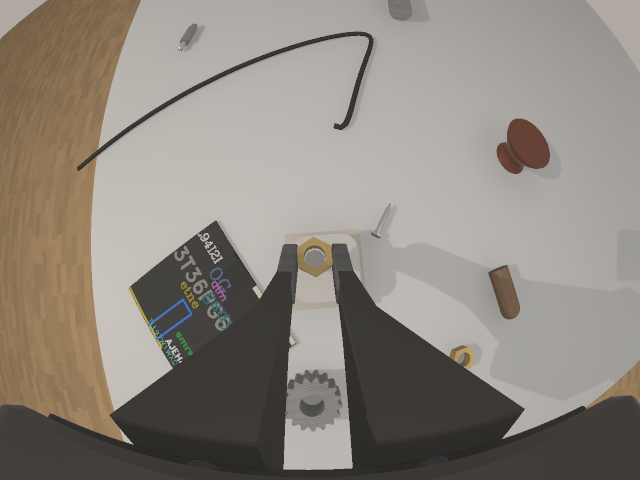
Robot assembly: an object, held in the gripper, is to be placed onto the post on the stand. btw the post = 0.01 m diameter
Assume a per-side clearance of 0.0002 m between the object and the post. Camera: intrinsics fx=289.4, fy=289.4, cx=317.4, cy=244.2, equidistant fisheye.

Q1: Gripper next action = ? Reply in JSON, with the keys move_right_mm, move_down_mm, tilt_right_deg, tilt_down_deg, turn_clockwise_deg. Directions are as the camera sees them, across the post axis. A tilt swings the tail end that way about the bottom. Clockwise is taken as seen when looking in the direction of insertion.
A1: {"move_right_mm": 0.0, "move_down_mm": -0.1, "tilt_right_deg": 1, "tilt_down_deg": 0, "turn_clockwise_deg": 0}
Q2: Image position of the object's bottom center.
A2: (314, 258)
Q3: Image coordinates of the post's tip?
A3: (314, 259)
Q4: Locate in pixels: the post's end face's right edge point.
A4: (324, 259)
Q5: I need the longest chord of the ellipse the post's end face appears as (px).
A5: 19 px
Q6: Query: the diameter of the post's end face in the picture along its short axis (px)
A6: 19 px
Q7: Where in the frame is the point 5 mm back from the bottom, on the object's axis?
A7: (314, 257)
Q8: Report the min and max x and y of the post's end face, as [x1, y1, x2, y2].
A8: [305, 249, 324, 268]
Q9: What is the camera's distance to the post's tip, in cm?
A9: 14.6 cm
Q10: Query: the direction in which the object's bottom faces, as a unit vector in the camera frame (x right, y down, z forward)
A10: [0.00, 0.17, 0.98]
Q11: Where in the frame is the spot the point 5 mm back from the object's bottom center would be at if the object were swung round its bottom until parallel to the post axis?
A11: (314, 257)
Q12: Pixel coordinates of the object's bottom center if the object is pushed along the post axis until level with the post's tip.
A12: (314, 259)
